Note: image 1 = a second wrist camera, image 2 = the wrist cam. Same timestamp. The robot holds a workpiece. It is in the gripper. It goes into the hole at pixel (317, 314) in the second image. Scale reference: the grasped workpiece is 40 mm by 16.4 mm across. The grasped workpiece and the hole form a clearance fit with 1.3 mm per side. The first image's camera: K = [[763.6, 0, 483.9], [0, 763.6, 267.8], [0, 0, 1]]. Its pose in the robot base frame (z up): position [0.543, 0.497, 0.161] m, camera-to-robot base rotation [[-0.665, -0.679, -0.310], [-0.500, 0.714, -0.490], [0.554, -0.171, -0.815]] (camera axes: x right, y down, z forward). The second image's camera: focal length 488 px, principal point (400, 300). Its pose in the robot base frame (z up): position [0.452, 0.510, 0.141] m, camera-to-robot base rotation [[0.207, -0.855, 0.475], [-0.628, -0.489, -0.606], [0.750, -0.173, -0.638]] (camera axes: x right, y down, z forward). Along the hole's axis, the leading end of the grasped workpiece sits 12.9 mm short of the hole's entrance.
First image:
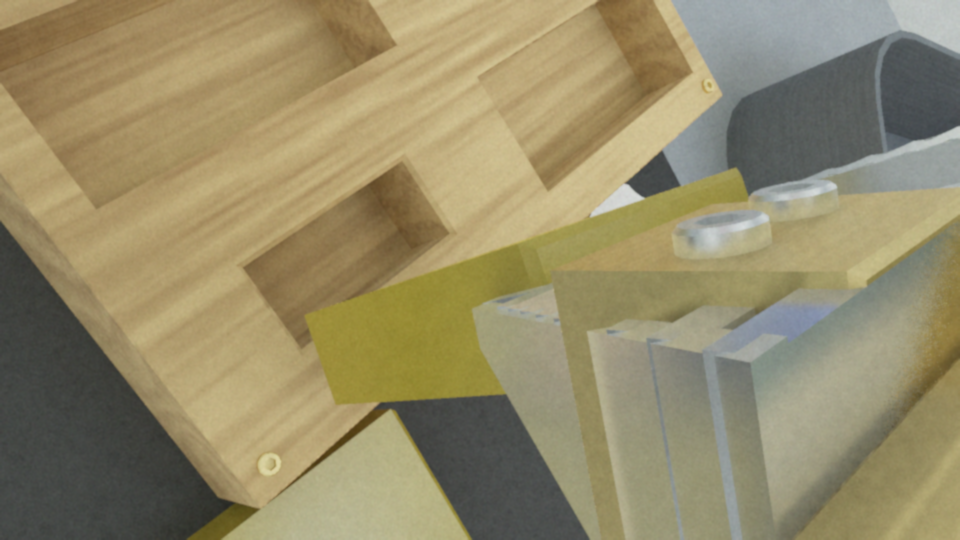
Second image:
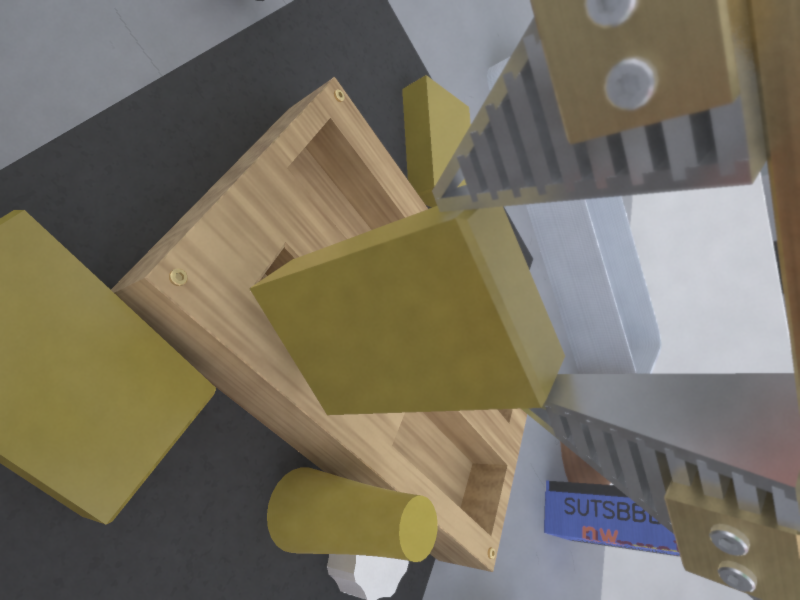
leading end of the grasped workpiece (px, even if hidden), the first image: (412, 323)
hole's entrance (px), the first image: (357, 248)
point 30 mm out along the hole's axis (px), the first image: (431, 214)
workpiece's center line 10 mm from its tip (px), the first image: (439, 317)
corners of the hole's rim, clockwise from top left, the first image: (243, 266), (404, 159), (452, 232), (303, 349)
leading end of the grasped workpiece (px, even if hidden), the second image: (306, 337)
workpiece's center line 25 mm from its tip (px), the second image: (372, 325)
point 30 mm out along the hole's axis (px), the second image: (387, 298)
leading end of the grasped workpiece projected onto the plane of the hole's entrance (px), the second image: (278, 343)
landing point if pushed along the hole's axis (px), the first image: (381, 330)

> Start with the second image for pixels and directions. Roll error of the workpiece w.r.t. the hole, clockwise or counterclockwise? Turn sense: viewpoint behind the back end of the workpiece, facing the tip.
clockwise

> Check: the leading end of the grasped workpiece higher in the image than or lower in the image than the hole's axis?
lower

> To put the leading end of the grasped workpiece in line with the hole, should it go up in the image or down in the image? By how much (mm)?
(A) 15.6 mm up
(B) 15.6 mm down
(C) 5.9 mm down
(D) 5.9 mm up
D

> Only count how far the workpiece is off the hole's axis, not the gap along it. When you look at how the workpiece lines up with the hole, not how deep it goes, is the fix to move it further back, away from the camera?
Yes

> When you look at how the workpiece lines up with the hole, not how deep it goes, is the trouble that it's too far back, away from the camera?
No

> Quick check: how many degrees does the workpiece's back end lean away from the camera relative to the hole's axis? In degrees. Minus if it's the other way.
0
